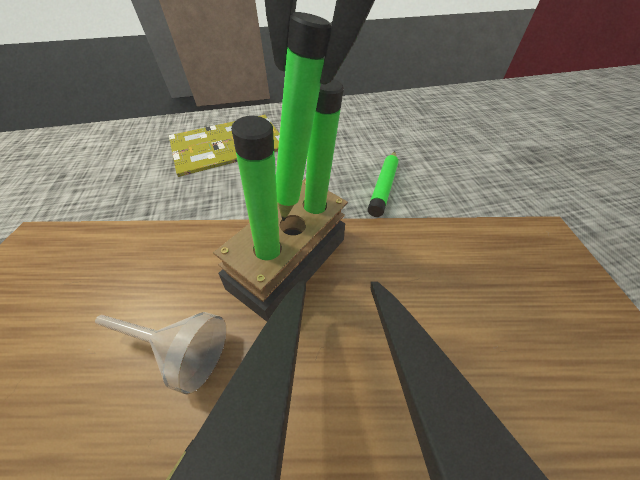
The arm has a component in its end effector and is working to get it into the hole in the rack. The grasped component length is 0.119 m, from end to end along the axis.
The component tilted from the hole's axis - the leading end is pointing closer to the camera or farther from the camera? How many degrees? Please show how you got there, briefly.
If it were straight, the component would be seen about 40° from end-on
It's seen about 44° from end-on
Its back end leans 44 - 40 = 4° farther from the camera, so its leading end points closer to the camera
Answer: 4° closer
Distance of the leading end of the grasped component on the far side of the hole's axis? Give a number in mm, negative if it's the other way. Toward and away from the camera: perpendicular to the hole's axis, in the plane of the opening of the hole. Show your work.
Leading end at [283, 220], hole at [292, 224]
Gap along the axis ≈ 1.6 mm
Pushed straight in, it lands at [283, 221]
Its miss has a component of 3.3 px farther from the camera
Scale that way ≈ 1.03 px/mm
Offset = 3.3 / 1.03 = 3.2 mm
Answer: 3.2
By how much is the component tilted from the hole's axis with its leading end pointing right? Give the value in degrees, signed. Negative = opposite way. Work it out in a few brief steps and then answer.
Leading end at [283, 220]
50 mm back along its center line: [291, 163]
If it were straight, that would be at [281, 165]
The difference has a component of 9.7 px right
At about 1.69 px/mm, that's 9.7 / 1.69 = 5.7 mm
Its back end leans asin(5.7 / 50) = 7° that way, so its leading end points left
Answer: -7
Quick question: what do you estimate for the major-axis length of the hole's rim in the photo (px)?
27
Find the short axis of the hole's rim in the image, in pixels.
20
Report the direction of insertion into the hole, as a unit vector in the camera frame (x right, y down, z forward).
[-0.09, 0.59, 0.81]
